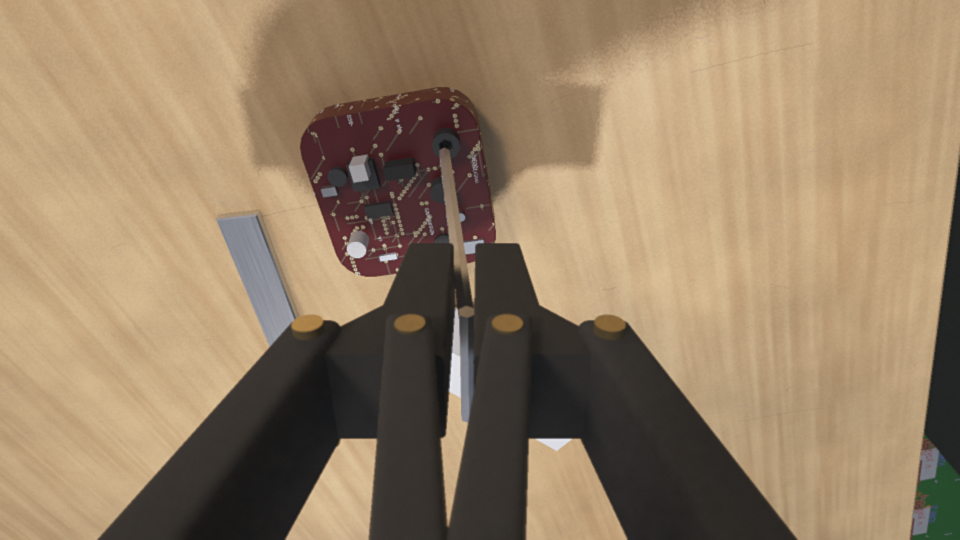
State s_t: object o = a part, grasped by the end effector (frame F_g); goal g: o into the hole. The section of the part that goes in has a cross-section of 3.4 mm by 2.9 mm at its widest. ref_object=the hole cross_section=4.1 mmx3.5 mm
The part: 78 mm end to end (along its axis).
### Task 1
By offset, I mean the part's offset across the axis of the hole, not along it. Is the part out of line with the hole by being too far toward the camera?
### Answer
Yes
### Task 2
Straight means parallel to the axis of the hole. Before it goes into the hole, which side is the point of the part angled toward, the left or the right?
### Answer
It's angled toward the left.
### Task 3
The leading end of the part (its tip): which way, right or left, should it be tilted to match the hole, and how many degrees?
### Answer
Right, 5°
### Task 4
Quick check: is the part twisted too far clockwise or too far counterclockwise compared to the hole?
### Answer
clockwise
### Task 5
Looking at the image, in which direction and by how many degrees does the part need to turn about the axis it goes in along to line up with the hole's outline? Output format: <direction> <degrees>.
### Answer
counterclockwise 9
